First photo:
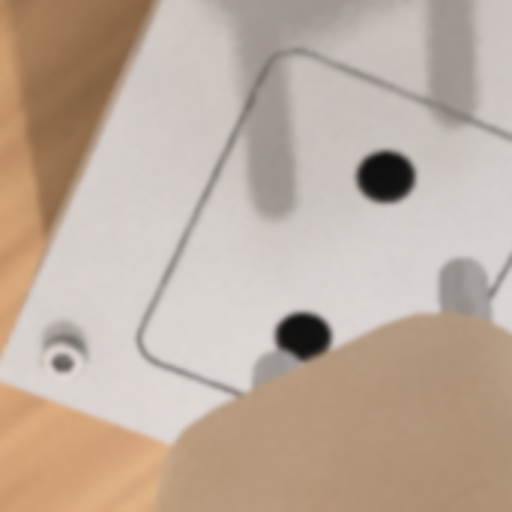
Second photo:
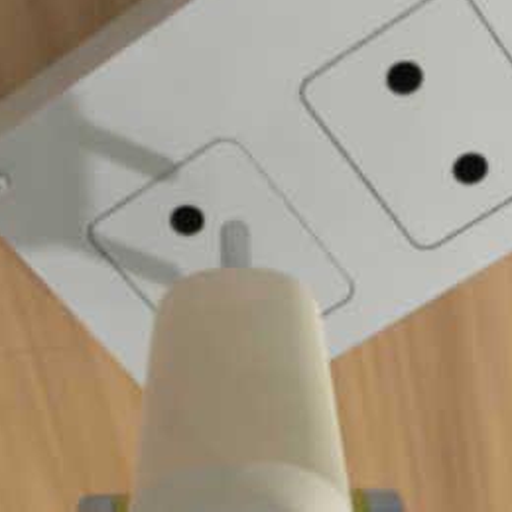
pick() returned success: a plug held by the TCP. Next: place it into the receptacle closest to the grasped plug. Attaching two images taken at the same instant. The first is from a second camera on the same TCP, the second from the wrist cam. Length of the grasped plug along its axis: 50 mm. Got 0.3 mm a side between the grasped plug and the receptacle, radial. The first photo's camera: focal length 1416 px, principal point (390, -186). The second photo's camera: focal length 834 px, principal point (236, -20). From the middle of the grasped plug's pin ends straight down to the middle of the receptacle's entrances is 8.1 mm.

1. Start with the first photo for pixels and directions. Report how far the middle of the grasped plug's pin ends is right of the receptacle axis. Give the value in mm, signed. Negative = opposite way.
+2.5

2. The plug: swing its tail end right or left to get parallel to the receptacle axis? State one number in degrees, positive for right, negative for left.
0

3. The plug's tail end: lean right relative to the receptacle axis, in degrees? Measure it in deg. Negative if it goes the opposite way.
0

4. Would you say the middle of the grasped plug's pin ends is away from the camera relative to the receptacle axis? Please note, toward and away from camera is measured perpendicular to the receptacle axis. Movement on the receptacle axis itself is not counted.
yes

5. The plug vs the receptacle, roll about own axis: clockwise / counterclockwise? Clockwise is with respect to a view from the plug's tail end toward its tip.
clockwise

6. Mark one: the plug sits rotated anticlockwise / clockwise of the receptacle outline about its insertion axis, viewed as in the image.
clockwise

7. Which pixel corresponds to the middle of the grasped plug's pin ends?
(369, 321)

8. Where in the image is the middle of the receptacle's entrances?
(343, 258)

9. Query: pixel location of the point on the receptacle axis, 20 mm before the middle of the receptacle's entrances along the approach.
(338, 402)

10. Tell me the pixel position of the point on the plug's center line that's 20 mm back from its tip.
(368, 487)

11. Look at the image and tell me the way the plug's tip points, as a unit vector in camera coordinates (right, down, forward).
[-0.01, -0.28, 0.96]

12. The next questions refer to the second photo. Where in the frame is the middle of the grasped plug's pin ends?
(236, 285)

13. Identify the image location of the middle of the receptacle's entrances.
(222, 261)

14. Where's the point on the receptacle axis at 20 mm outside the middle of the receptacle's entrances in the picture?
(221, 349)

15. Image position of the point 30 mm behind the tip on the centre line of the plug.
(238, 447)

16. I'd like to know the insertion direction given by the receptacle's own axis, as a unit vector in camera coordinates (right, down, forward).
[-0.01, -0.28, 0.96]

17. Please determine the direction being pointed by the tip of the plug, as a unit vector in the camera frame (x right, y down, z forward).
[-0.01, -0.28, 0.96]

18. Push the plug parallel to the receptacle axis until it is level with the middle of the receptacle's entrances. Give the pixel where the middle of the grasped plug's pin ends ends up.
(235, 253)

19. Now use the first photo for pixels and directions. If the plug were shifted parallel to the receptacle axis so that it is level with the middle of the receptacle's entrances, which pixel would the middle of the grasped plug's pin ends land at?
(369, 268)
